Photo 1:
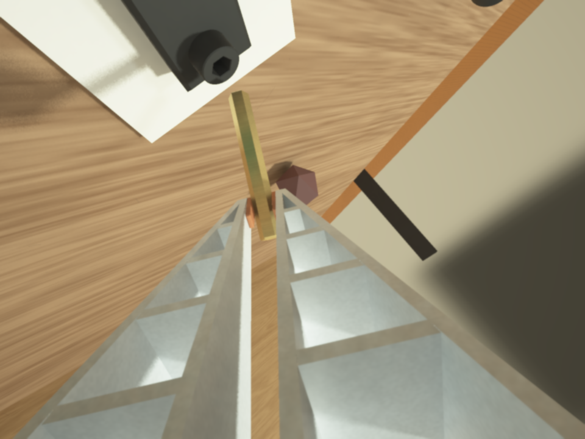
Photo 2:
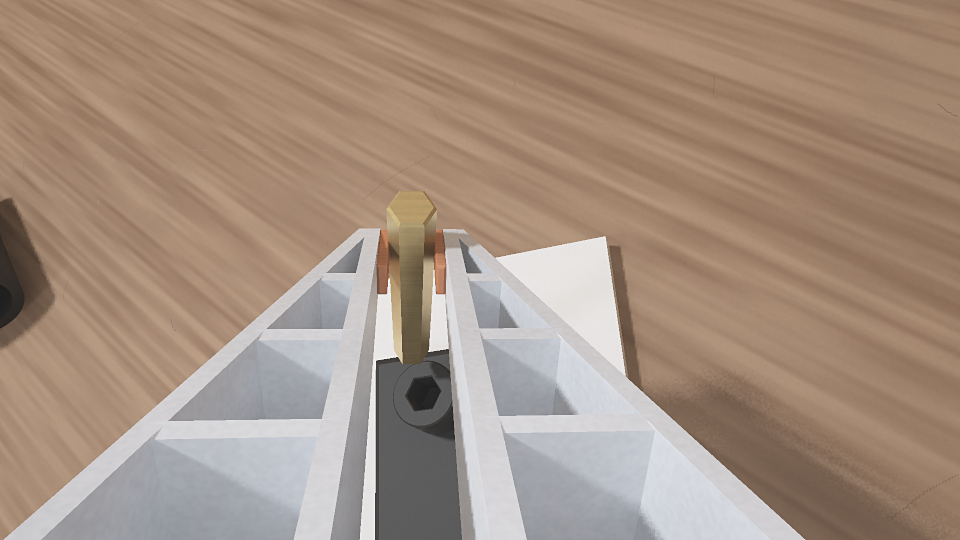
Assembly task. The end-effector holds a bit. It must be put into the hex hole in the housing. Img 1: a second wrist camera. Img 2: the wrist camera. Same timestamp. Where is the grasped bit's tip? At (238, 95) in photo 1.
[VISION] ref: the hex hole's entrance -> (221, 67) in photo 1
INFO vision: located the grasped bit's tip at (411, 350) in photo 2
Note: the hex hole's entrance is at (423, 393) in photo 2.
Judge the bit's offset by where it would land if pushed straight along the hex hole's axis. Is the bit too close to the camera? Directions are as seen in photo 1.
No.

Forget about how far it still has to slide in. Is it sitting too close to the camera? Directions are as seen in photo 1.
No

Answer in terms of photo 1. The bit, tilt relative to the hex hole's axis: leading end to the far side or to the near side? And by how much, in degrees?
1° to the near side

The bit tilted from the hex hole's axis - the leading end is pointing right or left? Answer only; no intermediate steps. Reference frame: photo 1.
right

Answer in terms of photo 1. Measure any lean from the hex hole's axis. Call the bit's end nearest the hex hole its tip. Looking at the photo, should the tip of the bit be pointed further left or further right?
It should be pointed further left.

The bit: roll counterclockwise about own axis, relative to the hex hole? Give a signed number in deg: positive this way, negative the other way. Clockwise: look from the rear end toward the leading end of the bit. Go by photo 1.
0
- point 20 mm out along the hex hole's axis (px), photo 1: (253, 105)
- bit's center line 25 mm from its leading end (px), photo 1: (252, 156)
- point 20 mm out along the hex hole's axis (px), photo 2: (384, 371)
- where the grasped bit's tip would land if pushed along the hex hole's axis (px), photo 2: (424, 359)
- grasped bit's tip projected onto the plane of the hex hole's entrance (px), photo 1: (227, 81)
